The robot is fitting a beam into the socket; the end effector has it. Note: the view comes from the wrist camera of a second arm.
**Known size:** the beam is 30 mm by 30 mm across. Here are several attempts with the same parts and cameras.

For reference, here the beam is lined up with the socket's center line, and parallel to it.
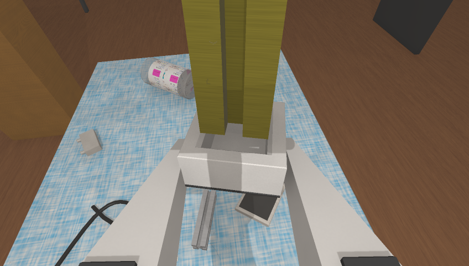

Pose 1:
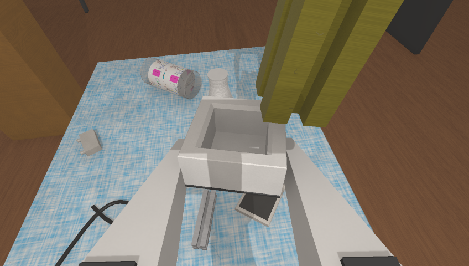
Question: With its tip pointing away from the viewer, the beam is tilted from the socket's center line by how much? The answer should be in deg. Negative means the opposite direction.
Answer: 0
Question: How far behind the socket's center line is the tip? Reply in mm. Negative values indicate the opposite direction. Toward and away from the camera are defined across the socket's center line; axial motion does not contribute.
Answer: 10.2
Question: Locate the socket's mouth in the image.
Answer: (237, 125)
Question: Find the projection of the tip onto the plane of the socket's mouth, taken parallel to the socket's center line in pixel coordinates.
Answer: (285, 117)

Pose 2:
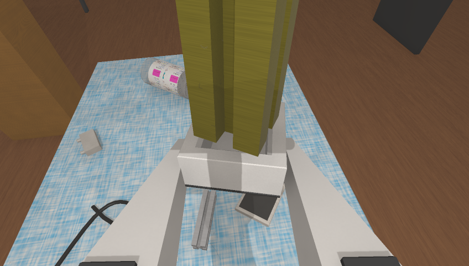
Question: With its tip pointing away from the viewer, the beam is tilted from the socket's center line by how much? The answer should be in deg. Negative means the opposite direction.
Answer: -2
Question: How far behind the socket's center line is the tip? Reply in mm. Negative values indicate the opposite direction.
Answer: -6.5
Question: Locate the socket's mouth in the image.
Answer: (237, 125)
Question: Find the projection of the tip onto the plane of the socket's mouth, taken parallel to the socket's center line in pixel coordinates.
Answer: (238, 134)
